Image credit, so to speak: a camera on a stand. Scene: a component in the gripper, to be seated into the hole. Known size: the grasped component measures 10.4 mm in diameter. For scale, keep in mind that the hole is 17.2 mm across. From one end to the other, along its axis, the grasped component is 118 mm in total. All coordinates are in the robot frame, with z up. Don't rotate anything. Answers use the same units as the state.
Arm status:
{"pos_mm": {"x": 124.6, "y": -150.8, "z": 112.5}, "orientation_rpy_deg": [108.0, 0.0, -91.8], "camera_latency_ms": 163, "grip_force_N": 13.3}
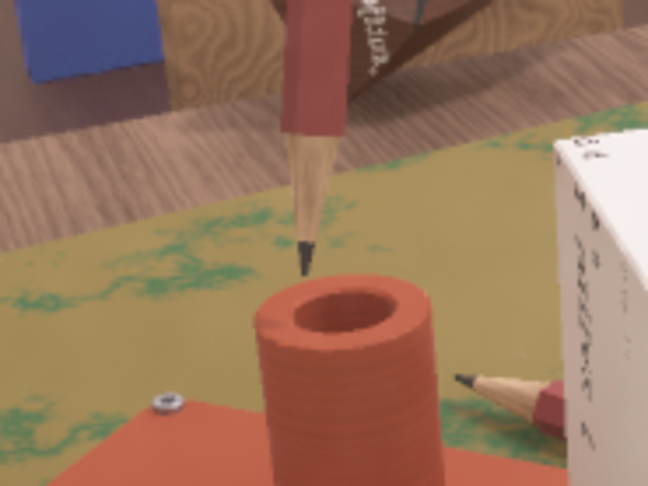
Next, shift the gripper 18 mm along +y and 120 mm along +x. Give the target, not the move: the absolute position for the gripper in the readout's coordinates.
{"x": 244.6, "y": -132.8, "z": 112.5}
